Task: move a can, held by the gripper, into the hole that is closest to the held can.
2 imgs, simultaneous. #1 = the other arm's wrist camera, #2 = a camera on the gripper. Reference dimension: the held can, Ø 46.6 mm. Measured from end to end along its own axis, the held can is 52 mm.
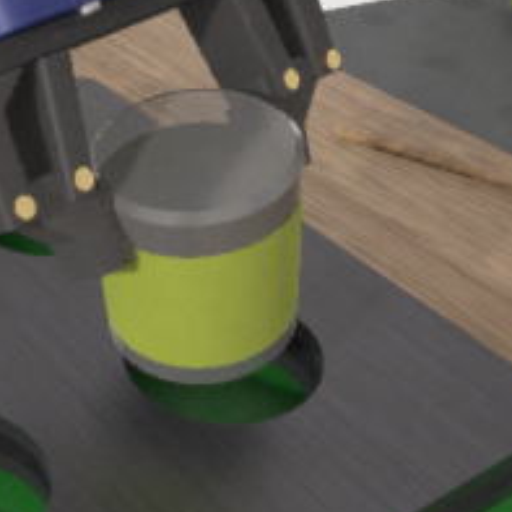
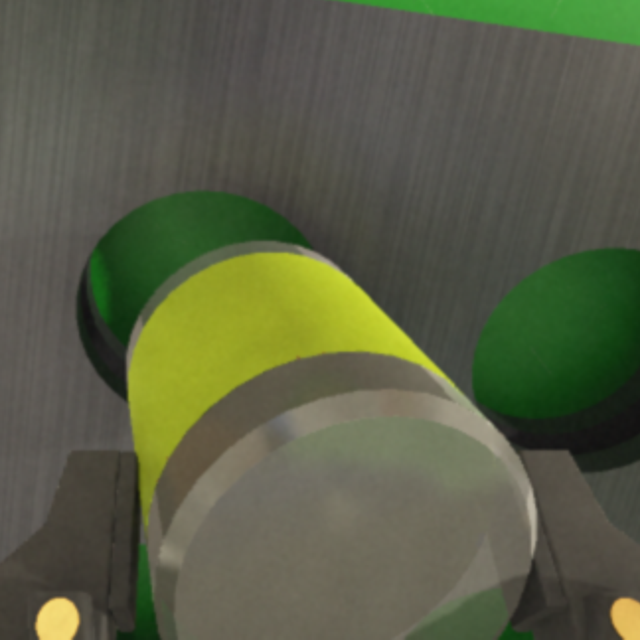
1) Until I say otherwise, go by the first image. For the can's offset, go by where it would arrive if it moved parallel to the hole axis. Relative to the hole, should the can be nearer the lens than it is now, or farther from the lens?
Farther
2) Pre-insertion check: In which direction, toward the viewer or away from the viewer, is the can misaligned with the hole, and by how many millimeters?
Toward the viewer, 6.2 mm
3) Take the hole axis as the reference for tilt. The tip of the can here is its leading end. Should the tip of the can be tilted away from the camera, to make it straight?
No
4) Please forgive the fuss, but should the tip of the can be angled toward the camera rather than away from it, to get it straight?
Yes
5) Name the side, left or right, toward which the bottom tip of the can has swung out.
right
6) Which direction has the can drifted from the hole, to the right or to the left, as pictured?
It has drifted to the left.
